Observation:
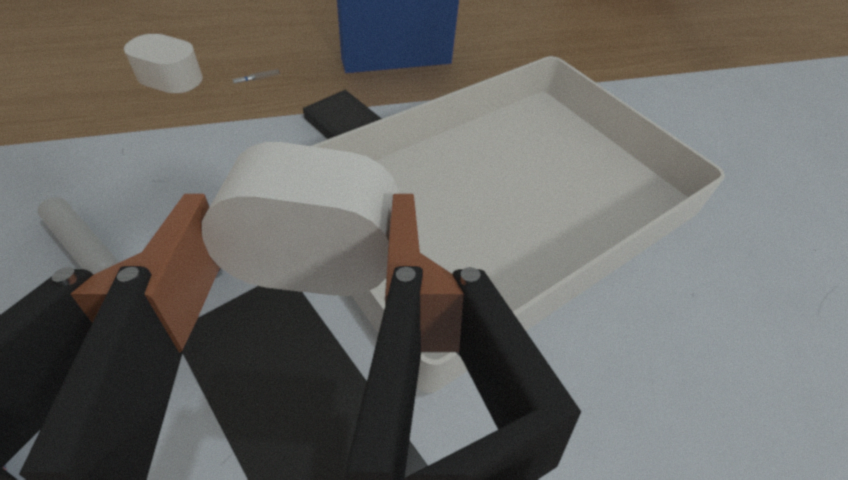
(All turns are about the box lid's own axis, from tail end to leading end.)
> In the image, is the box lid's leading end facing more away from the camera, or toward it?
Away
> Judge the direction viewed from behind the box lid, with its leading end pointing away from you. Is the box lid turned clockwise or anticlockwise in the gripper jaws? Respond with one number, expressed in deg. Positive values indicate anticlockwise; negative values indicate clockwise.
-9
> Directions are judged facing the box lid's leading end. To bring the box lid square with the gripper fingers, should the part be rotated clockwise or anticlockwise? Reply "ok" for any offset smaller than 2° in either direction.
Clockwise
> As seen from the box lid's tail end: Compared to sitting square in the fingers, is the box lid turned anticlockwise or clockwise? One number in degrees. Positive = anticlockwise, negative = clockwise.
-9
